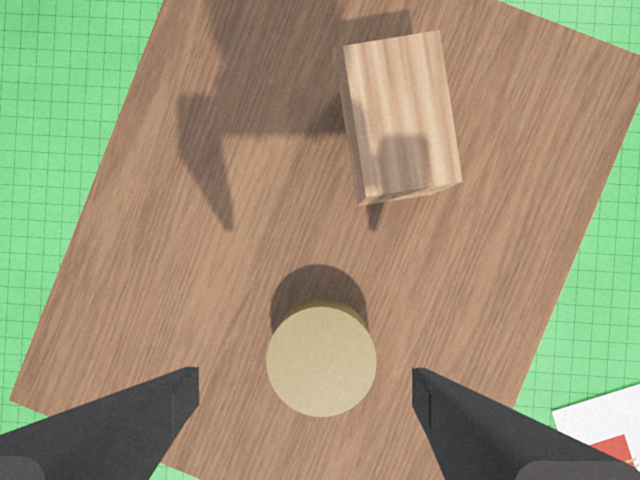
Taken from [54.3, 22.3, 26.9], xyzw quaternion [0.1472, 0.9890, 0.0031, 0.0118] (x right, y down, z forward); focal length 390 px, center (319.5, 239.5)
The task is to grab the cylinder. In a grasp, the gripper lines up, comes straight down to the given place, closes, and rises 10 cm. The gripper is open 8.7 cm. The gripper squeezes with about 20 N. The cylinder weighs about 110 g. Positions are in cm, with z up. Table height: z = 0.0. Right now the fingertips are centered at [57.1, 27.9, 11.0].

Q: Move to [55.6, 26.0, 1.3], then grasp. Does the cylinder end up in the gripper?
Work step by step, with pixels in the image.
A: Open fingertips: [261, 295] and [393, 295]
Their height above the table: 1.3 cm
Way in: clear.
The fingers overlap it by 2.3 cm from their tips.
They meet a corner or a slope.
That's too steep for friction to hold.
Answer: No.

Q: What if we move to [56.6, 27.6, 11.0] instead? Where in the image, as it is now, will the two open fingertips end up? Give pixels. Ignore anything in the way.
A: [208, 374] and [420, 375]

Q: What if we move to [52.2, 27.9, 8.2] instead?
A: [313, 335] and [497, 335]

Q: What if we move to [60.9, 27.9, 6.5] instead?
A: [157, 373] and [322, 374]

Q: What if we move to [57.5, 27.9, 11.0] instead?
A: [188, 388] and [400, 390]
